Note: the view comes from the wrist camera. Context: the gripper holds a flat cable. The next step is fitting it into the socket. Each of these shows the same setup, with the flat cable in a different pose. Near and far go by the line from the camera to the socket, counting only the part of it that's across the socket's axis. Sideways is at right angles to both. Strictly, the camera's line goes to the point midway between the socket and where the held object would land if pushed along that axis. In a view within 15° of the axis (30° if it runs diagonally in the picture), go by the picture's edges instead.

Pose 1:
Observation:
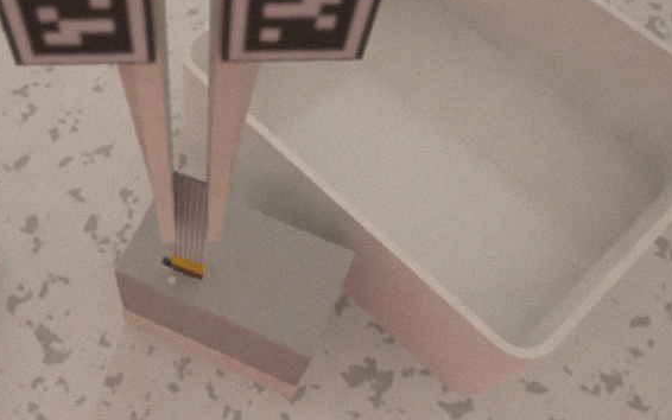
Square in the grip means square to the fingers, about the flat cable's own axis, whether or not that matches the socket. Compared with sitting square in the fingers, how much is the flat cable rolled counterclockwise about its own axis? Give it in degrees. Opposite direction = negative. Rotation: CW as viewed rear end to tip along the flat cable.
-23

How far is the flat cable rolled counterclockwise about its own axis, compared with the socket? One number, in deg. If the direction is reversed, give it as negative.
3

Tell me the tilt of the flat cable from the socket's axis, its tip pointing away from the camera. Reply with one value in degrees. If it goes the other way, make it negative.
1

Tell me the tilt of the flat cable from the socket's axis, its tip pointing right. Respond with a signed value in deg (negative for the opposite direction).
-1

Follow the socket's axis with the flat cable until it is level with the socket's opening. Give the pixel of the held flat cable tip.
[187, 272]

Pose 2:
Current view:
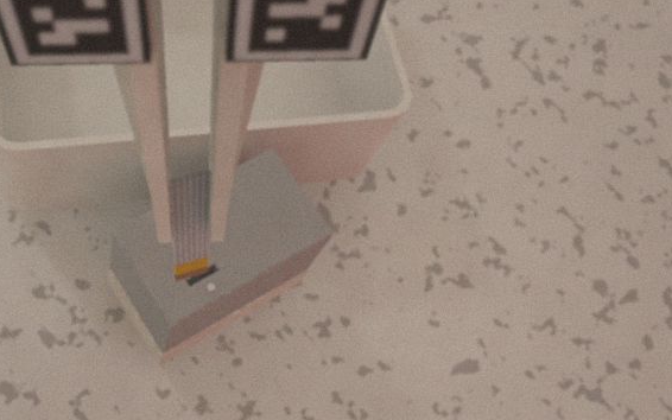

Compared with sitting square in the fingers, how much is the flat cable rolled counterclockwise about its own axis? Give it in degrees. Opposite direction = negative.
17

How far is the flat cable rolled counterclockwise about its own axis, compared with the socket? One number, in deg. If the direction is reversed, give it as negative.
-15

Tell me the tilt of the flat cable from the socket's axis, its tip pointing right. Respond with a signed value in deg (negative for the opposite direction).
7

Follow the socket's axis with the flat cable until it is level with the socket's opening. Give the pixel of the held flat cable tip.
[186, 287]

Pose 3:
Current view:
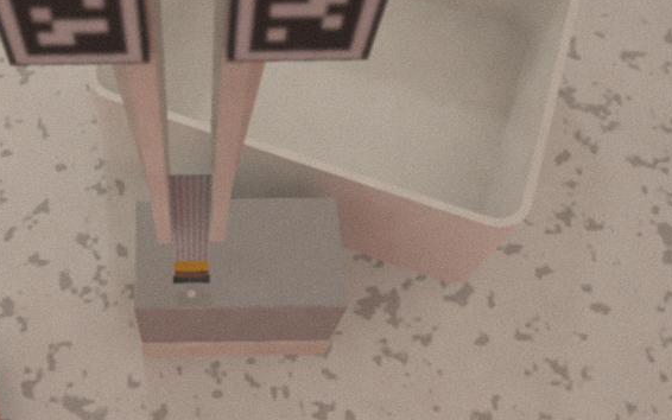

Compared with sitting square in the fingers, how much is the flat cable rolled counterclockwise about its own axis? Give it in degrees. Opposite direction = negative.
0

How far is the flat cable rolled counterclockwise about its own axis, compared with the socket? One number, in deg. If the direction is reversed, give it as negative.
0

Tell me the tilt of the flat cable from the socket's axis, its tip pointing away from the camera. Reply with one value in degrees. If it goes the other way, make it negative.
0

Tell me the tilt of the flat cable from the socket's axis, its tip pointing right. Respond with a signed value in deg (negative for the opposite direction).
0

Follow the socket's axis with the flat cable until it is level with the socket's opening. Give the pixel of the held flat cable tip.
[191, 278]

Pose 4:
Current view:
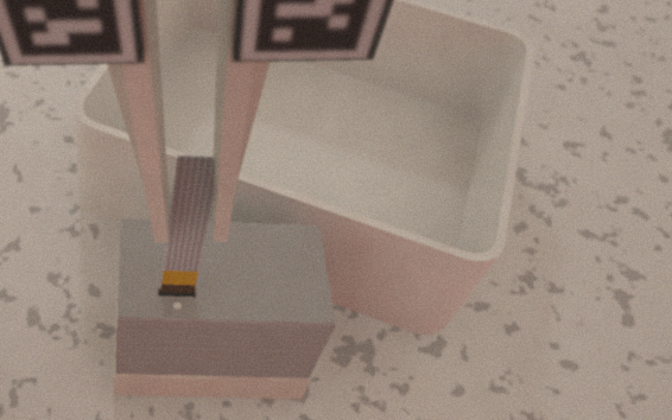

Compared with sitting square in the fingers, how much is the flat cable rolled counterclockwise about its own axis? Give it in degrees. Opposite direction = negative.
0

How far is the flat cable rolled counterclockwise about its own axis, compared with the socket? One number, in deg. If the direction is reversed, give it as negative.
0

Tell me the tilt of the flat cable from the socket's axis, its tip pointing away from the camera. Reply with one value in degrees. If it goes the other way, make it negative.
2

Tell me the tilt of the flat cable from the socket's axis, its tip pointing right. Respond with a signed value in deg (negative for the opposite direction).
0

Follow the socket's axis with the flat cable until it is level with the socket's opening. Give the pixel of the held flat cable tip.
[177, 291]

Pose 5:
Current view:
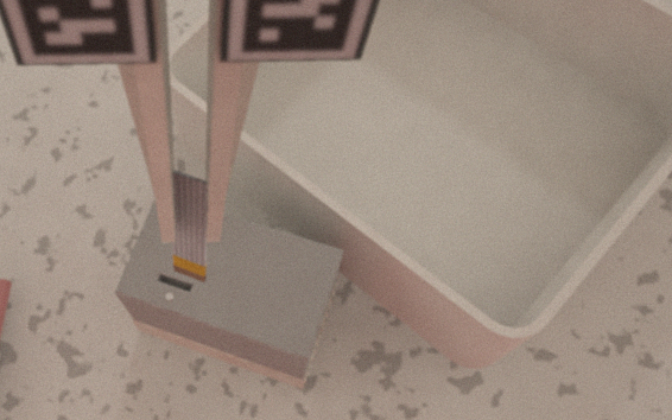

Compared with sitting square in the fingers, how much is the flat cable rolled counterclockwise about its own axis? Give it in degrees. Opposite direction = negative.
-23

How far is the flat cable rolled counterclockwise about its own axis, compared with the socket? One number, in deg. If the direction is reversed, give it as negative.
-2

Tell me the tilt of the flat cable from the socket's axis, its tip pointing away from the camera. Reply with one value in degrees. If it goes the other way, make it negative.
-2

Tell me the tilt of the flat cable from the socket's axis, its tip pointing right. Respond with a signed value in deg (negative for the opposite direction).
-7

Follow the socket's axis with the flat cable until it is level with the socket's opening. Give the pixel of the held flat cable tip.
[194, 287]

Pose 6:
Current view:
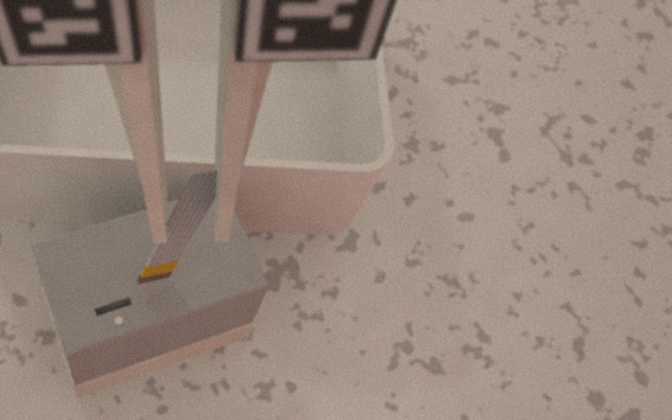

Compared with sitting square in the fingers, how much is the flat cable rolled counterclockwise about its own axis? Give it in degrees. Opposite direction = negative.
19

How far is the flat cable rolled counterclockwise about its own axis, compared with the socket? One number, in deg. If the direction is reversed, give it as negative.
-2

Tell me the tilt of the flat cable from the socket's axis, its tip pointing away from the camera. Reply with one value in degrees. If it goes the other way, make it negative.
-2

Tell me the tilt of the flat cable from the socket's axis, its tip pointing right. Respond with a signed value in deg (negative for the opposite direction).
-11

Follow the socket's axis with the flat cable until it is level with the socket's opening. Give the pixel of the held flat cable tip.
[153, 282]

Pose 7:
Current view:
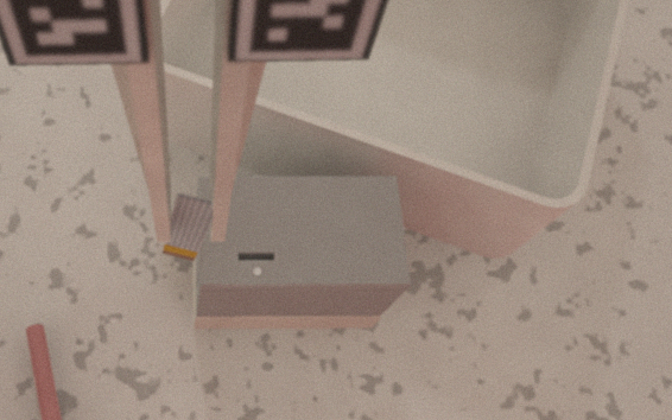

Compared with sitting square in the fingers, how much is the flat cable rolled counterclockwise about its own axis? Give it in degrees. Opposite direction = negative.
-14

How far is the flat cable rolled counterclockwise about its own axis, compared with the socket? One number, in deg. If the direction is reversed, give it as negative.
-14

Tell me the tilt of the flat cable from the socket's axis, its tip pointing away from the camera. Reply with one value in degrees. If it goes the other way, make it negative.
7

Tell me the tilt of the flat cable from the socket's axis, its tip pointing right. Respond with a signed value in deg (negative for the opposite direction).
-5

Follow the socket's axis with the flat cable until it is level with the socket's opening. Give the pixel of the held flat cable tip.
[178, 257]

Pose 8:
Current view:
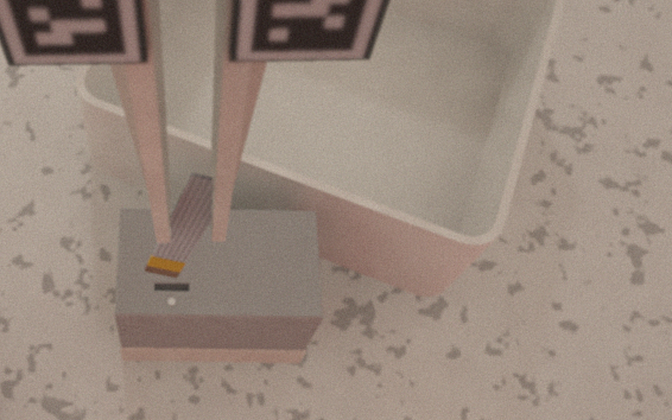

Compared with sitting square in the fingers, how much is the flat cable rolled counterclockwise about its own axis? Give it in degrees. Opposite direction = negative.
-8

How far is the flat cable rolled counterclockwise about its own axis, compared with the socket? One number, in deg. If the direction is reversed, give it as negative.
-7

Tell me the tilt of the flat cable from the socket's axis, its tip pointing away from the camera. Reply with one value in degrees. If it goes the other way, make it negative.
1

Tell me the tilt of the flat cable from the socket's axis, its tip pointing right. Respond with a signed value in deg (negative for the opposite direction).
-12

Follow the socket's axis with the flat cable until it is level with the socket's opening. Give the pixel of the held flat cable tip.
[161, 284]
